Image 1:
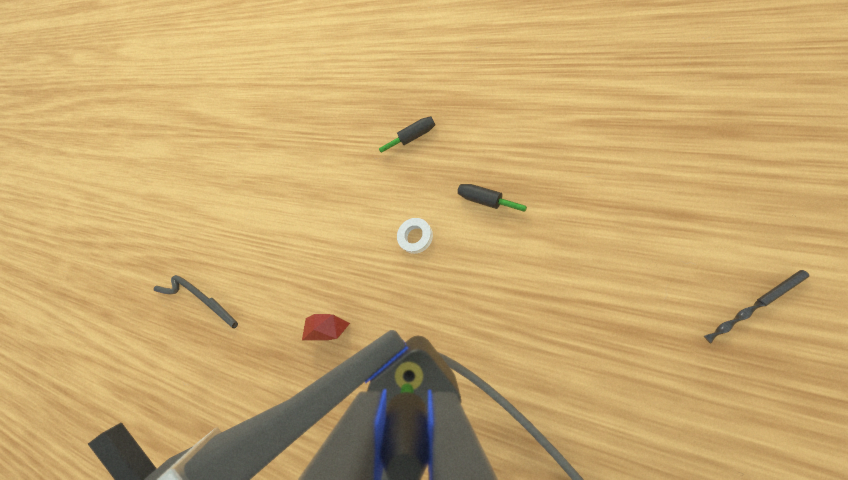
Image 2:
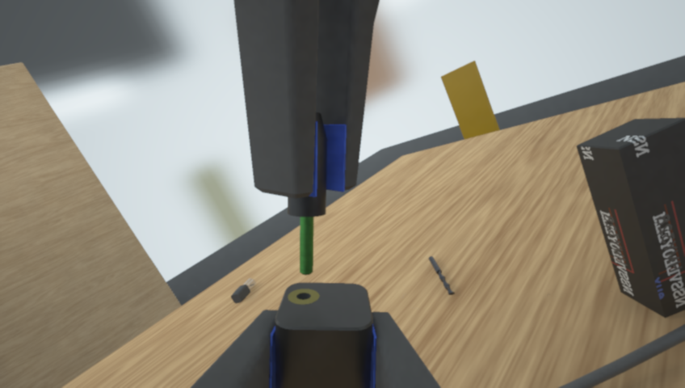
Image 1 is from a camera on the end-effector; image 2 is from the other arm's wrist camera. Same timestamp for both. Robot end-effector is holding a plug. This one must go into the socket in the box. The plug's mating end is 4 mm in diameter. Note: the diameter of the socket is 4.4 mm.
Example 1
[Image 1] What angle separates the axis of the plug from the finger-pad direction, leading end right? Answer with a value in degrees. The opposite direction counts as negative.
-1
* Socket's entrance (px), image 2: (303, 296)
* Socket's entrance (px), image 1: (409, 376)
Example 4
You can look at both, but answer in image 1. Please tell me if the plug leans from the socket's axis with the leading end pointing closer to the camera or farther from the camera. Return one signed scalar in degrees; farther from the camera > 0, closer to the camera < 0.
+1
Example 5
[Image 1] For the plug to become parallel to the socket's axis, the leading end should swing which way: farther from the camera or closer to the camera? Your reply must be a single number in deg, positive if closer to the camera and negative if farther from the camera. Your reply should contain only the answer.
+1
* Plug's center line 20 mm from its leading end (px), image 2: (307, 206)
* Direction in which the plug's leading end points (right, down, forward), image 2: [-0.02, 0.99, 0.12]
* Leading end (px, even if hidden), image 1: (407, 388)
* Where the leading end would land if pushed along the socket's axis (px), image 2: (306, 298)
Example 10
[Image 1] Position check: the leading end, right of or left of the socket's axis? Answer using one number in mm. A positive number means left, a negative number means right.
+0.2
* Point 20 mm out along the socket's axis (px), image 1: (406, 399)
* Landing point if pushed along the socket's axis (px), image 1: (407, 380)
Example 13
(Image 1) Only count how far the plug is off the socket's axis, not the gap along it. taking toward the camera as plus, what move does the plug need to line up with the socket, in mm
+1.4 mm
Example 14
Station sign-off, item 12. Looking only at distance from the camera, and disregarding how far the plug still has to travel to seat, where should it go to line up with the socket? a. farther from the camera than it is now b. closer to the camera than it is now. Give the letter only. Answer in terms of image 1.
b
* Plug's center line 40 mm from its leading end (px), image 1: (405, 455)
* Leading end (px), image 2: (306, 273)
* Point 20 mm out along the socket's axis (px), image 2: (304, 232)
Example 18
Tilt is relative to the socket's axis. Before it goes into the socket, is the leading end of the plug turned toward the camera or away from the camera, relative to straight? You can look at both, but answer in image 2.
toward
